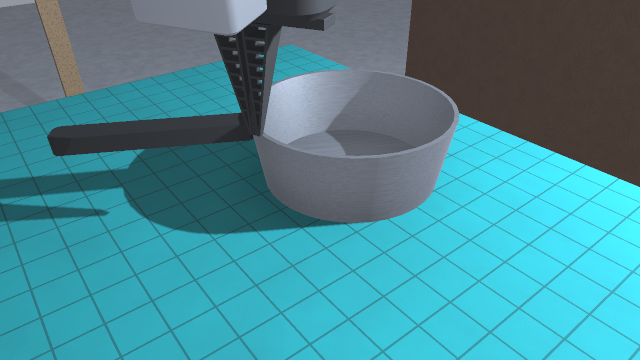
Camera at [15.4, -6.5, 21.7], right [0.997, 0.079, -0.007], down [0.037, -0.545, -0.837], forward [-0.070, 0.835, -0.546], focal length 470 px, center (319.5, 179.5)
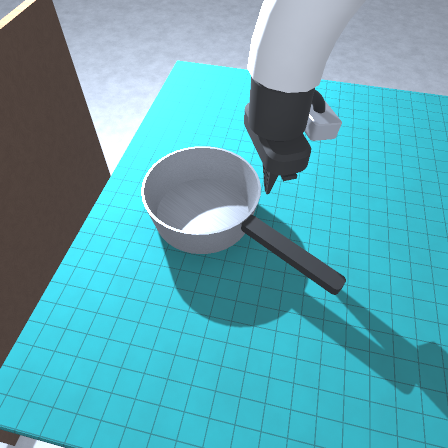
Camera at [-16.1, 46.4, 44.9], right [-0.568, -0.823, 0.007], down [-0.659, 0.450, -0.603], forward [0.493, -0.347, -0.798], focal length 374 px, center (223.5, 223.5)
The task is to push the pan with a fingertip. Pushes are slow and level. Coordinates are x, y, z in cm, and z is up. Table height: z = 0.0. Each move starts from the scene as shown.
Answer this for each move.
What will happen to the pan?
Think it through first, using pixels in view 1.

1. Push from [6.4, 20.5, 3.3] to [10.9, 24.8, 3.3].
Center of mass: [340, 149]
Path: [224, 185] to [295, 156]
Looking along the push, its line passes 0.1 cm right of the center of mass.
That leaves almost no lever to turn it.
Answer: It slides along with almost no turn.

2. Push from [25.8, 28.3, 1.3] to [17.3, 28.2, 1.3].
Center of mass: [340, 149]
Path: [476, 162] to [375, 159]
The line of the push goes through the center of mass.
That leaves almost no lever to turn it.
Answer: It slides along with almost no turn.

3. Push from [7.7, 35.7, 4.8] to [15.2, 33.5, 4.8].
Center of mass: [340, 149]
Path: [275, 85] to [352, 96]
Looking along the push, its line passes 5.4 cm left of the center of mass.
Pushing on the left turns it clockwise.
Answer: It slides, and turns clockwise by about 30° (seen from above).
